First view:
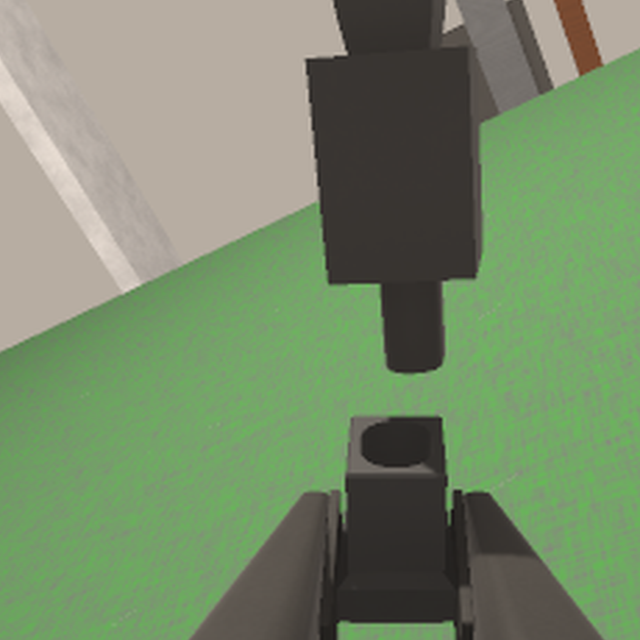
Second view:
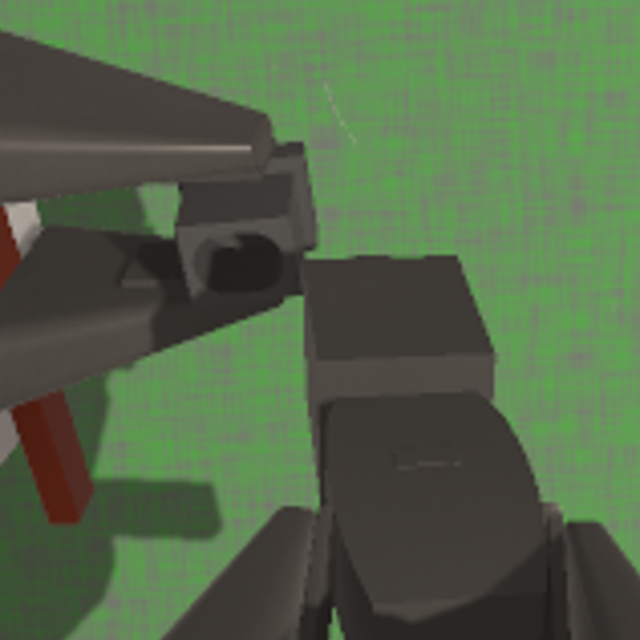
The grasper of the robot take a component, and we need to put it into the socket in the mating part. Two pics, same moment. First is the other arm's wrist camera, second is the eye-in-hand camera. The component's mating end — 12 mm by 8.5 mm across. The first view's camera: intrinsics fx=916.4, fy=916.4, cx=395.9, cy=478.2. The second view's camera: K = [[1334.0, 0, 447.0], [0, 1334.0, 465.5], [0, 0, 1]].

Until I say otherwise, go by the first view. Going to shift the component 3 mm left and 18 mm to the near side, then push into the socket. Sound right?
Not yet. Swing the component's tail end 4° right and 6° to the near side, pivoting on its leading end. Roll it 7° counterclockwise, as seen from its tail end. Then make that move, and guide it straight in.
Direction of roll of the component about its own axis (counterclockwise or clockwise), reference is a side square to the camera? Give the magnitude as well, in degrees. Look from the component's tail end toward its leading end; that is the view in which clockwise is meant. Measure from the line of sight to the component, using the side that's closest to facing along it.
clockwise, 7°
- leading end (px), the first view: (416, 361)
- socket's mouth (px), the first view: (396, 443)
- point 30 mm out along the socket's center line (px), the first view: (396, 213)
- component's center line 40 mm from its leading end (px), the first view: (397, 61)
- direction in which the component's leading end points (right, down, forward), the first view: [0.07, 0.91, 0.41]
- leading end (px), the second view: (368, 281)
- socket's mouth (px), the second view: (239, 263)
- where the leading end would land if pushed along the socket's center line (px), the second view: (368, 269)
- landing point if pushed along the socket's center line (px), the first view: (415, 384)
